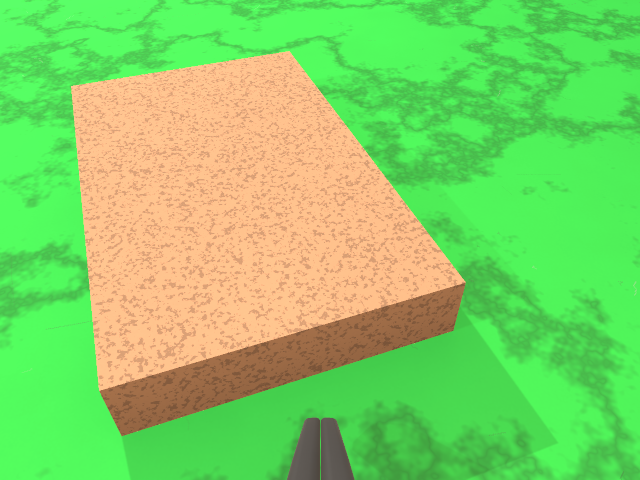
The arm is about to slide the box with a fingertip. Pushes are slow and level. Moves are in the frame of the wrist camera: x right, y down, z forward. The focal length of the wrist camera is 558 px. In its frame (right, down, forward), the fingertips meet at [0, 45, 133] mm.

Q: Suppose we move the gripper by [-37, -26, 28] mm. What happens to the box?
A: It slides, and turns clockwise by about 10° (seen from above).
